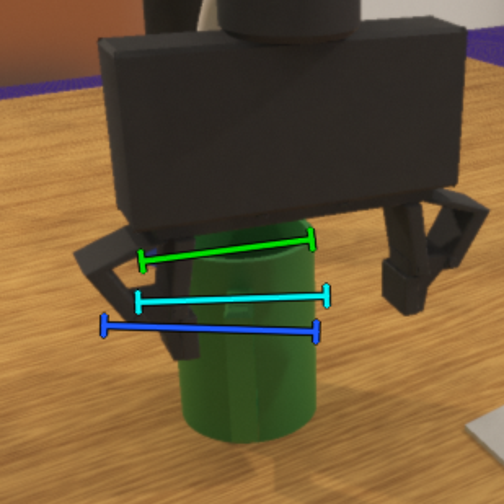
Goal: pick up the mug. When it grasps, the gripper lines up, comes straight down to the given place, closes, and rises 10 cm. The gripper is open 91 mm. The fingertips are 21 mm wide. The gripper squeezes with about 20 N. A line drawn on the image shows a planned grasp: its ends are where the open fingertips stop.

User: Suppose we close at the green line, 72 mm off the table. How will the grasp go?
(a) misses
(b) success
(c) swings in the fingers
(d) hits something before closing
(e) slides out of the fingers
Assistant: e
